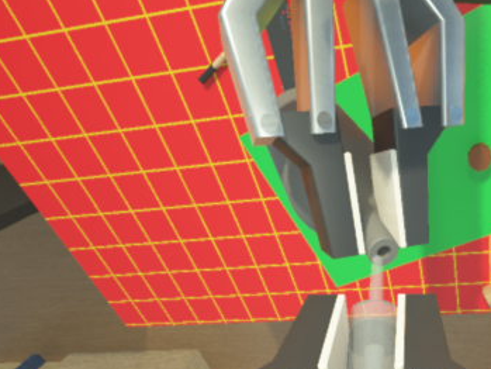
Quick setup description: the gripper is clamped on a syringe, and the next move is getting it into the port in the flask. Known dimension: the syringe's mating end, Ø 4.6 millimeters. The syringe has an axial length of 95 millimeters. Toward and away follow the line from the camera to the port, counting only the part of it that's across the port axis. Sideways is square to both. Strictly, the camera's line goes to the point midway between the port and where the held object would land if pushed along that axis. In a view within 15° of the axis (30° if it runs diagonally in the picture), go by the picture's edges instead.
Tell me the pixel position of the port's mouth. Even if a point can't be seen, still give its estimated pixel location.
(383, 252)
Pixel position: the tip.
(377, 259)
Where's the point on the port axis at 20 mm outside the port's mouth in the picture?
(406, 286)
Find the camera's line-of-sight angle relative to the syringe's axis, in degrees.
52°
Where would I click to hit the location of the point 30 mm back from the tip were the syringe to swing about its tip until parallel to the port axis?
(412, 315)
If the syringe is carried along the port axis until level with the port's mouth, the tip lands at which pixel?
(376, 256)
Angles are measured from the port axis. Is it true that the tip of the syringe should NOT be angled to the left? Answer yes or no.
no
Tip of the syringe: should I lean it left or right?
Left.
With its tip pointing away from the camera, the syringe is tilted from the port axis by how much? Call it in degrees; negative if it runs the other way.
-9
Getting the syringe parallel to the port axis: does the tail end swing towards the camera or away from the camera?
Towards
